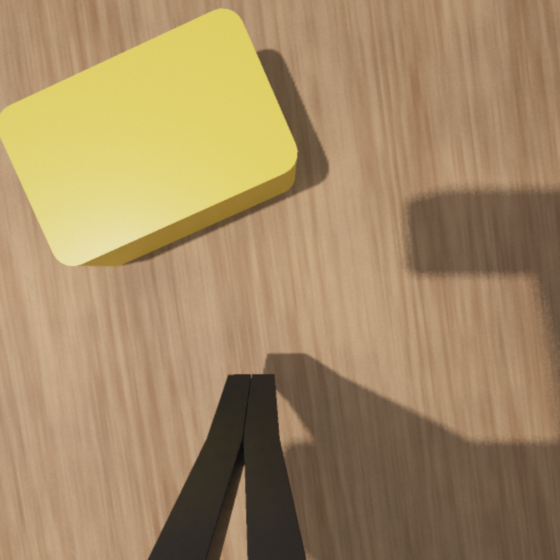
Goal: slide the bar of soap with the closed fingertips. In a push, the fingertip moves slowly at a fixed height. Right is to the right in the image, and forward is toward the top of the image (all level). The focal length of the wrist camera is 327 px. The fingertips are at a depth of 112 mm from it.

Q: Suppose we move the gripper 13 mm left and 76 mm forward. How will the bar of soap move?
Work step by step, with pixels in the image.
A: The push goes from (252, 385) to (212, 160).
In the image, it goes mostly up.
The center of mass is at (161, 153). Projected to the push's height, it's at (152, 144).
The push's line passes right of the center of mass.
Pushing up, right of the center of mass, turns it counterclockwise.
Answer: It slides, and turns counterclockwise by about 20° (seen from above).
